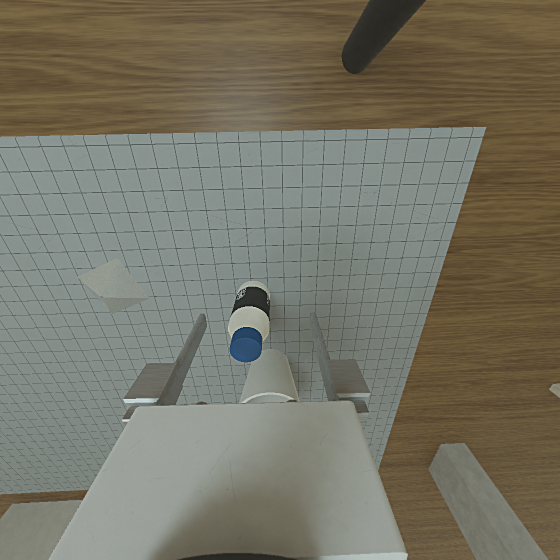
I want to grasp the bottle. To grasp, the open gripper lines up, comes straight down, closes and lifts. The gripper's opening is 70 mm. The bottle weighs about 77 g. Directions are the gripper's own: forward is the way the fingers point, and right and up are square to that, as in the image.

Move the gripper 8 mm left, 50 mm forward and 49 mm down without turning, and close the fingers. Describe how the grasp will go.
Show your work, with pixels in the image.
Open fingertips: (218, 330) and (290, 329)
Their height above the table: 70 mm
Way in: clear.
The fingers overlap it by 28 mm from their tips.
Width at the pads: 37 mm
Once gripped, the pads press on it about 25° from head-on.
Weight: about 77 g
Center of mass: (250, 314), 0 mm horizontally from the middle of where it's gripped
The pads can hold that.
Answer: It's held firmly, and lifts cleanly.
